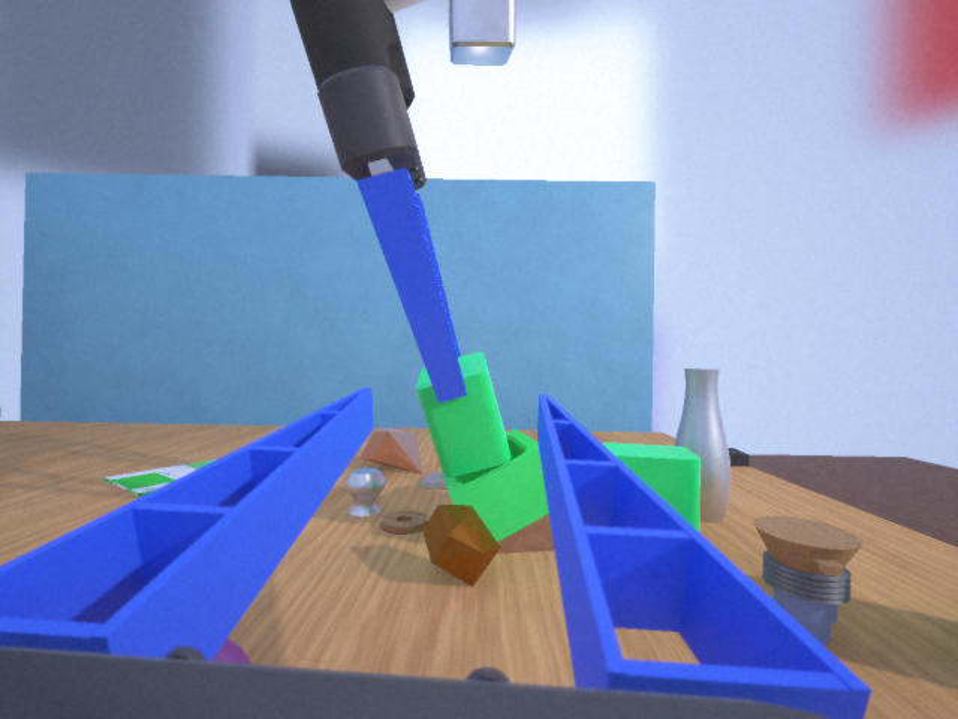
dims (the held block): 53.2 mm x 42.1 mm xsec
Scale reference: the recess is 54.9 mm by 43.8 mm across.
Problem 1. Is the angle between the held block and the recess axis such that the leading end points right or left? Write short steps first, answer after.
Leading end at (475, 451)
30 mm back along its center line: (463, 408)
If it were straight, that would be at (455, 409)
The difference has a component of 7.3 px right
At about 1.59 px/mm, that's 7.3 / 1.59 = 4.6 mm
Its back end leans asin(4.6 / 30) = 9° that way, so its leading end points left
Answer: Left
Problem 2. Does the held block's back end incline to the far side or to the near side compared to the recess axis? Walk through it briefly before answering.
If it were straight, the held block would be seen about 76° from end-on
It's seen about 65° from end-on
Its back end leans 76 - 65 = 11° to the near side, so its leading end points to the far side
Answer: Near side
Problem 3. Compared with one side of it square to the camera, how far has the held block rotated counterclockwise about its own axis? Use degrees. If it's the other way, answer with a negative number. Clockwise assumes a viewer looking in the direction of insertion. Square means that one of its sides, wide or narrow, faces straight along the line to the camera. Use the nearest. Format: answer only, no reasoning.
-5
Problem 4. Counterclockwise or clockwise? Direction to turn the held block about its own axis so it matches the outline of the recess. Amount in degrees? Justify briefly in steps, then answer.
Across its leading end, its midline runs from (444, 460) to (507, 443)
Matched to the recess, that would run from (444, 462) to (506, 440)
So it's rolled about 11° clockwise
Answer: Counterclockwise, 11°
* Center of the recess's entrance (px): (486, 457)
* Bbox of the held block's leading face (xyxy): [442, 427, 512, 480]
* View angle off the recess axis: 75°
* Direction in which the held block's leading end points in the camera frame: [0.26, 0.94, 0.24]
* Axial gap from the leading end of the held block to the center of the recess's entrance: 7.8 mm
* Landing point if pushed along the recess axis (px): (481, 462)
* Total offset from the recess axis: 6.1 mm
